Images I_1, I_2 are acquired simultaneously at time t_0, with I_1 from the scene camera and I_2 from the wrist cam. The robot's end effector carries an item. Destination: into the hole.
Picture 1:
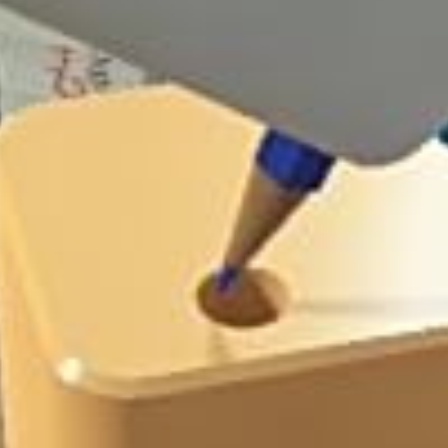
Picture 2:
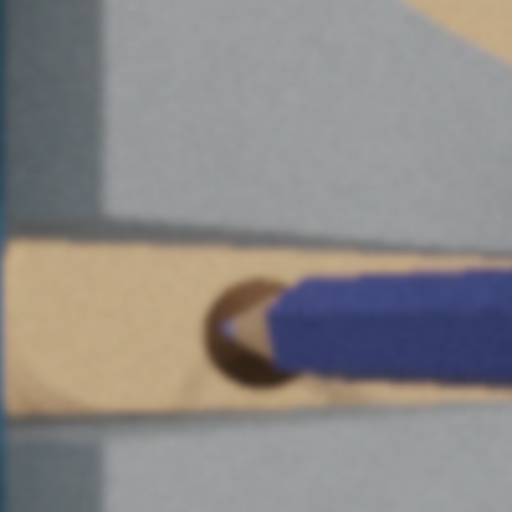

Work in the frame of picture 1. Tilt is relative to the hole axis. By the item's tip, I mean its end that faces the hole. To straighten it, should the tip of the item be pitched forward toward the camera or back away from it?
The tip should be pitched forward toward the camera.
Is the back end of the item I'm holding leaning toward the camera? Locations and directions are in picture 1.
Yes.
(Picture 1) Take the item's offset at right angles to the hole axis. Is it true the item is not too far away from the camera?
Yes
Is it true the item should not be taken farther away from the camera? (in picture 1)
No
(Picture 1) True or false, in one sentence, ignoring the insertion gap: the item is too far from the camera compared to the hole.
False, it is not too far from the camera.
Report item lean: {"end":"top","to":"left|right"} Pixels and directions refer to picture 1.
{"end":"top","to":"right"}
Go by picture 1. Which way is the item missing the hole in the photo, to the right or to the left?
It's missing it to the left.
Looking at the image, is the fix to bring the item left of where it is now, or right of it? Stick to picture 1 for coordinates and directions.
The fix is to bring it right.
